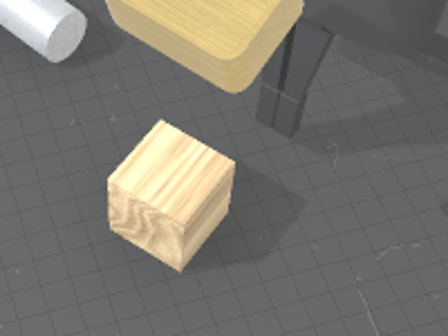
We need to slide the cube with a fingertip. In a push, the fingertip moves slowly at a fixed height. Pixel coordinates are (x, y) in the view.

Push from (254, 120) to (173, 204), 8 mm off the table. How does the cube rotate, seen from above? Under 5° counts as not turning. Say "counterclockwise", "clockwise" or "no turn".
no turn
